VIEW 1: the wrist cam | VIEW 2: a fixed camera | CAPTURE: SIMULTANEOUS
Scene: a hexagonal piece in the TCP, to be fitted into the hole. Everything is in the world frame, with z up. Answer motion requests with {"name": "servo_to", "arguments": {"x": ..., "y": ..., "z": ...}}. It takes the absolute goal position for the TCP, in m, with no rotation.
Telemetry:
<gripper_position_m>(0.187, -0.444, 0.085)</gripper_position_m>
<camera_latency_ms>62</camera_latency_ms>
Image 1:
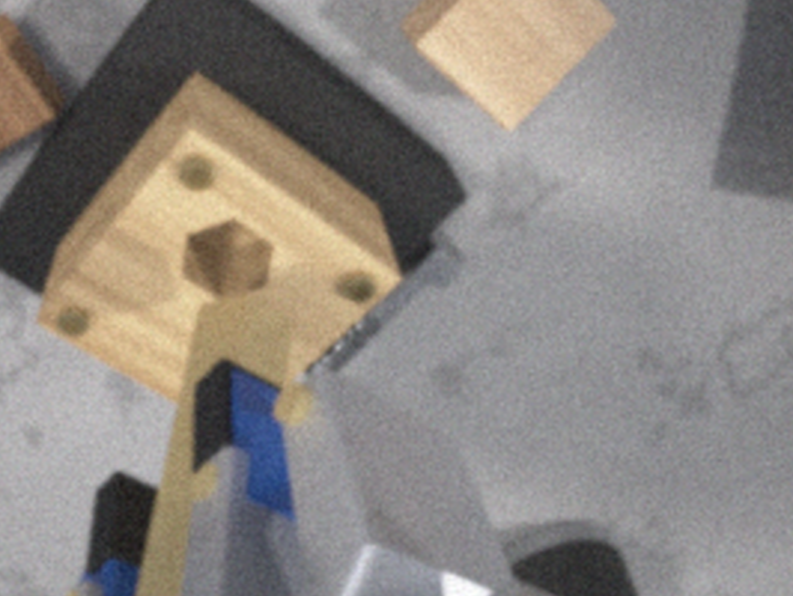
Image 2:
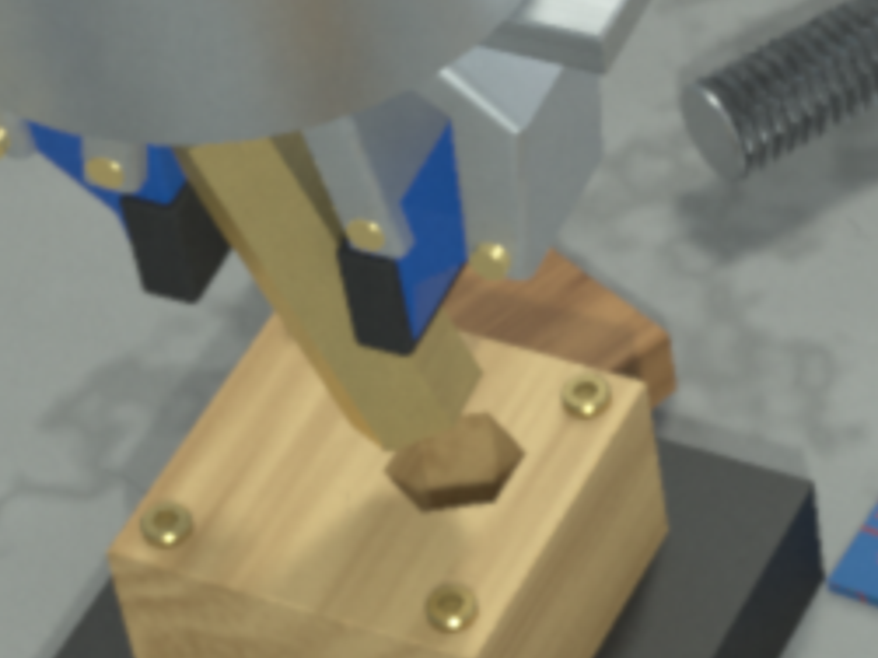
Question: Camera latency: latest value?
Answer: 62 ms
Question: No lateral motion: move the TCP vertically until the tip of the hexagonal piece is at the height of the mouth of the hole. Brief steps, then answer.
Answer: Now at (0.187, -0.444, 0.085)
Move by (0.000, 0.000, -0.015)
x: 0.187 + 0.000 = 0.187
y: -0.444 + 0.000 = -0.444
z: 0.085 - 0.015 = 0.070
Answer: {"name": "servo_to", "arguments": {"x": 0.187, "y": -0.444, "z": 0.070}}
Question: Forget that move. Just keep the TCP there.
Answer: {"name": "servo_to", "arguments": {"x": 0.187, "y": -0.444, "z": 0.085}}
